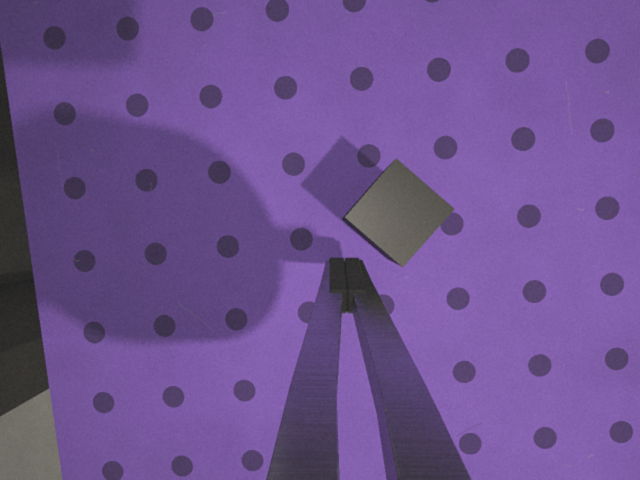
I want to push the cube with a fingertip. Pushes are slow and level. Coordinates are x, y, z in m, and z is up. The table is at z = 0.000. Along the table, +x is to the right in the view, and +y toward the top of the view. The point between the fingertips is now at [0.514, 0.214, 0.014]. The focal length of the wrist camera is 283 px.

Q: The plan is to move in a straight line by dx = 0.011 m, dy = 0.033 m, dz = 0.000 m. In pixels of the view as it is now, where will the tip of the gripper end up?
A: [366, 200]

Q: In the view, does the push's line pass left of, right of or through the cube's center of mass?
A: Left of it

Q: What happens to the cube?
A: It slides, and turns clockwise by about 35° (seen from above).

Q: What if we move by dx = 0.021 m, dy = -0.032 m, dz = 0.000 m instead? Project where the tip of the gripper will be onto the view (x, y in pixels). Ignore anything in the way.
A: [385, 331]
